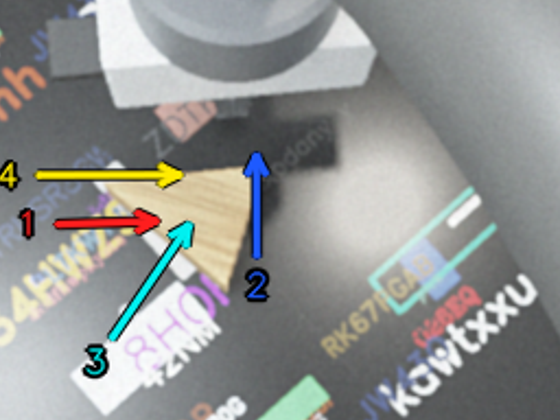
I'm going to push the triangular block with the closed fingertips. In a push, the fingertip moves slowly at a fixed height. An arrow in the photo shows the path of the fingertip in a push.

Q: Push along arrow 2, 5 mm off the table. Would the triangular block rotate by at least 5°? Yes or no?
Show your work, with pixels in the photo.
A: The push goes from (256, 255) to (256, 155).
In the photo, it goes mostly up.
The center of mass is at (197, 217).
The push's line passes right of the center of mass.
Pushing up, right of the center of mass, turns it counterclockwise.
Answer: Yes
